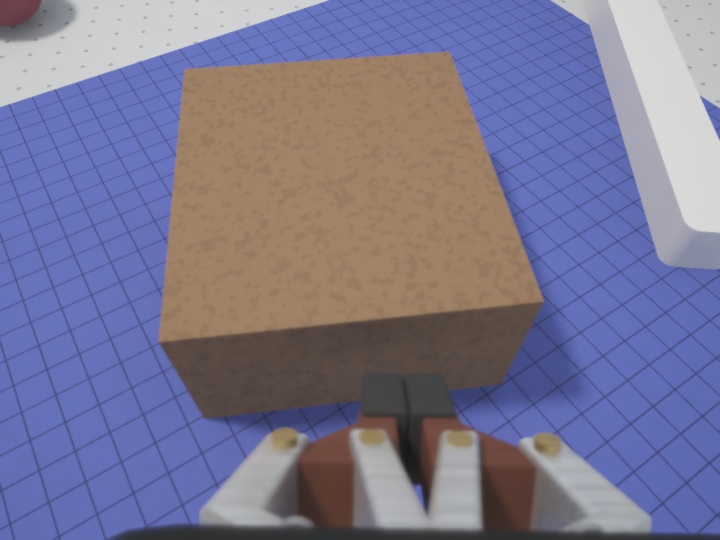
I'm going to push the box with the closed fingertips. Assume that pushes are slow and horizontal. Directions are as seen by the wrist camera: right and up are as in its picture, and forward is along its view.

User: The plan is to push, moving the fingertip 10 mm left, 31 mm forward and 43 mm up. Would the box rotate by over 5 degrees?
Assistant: No

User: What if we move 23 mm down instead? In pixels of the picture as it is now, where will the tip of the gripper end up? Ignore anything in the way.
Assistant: [401, 507]

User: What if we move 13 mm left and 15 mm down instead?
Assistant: [344, 469]
